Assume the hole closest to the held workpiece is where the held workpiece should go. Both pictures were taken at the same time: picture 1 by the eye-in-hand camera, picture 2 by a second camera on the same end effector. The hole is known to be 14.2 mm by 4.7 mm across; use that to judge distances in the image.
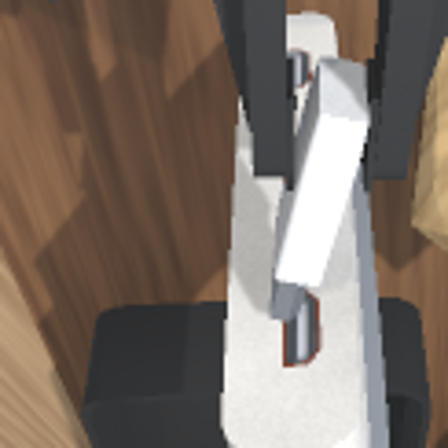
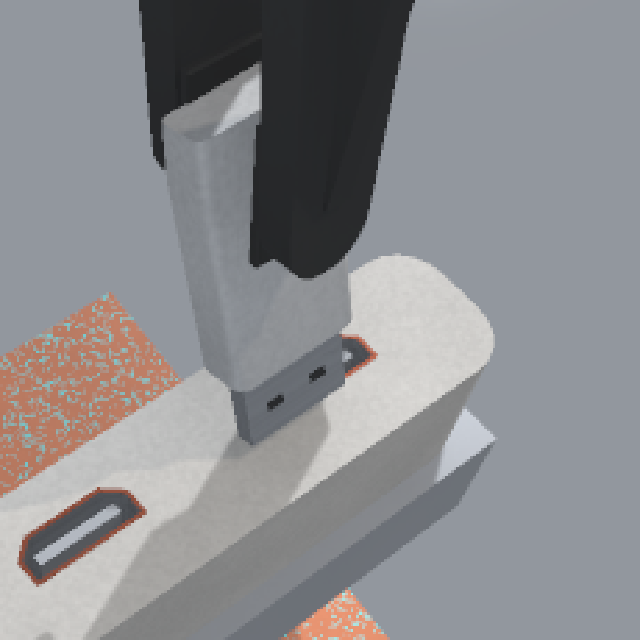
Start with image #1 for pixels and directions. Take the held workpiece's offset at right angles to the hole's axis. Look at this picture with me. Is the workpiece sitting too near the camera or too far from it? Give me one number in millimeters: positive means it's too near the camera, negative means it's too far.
-7.1 mm
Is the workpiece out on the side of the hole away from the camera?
Yes
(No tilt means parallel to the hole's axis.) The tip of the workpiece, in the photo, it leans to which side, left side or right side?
left
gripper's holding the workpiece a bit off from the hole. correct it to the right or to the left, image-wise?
to the right
